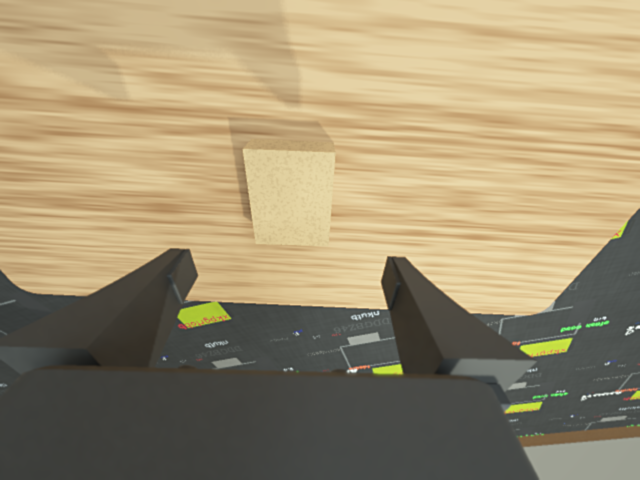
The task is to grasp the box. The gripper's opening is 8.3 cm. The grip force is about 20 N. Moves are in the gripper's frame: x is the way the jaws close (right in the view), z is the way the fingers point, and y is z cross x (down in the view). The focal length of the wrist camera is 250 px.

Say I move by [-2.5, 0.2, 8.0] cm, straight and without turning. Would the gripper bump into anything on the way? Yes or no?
Yes
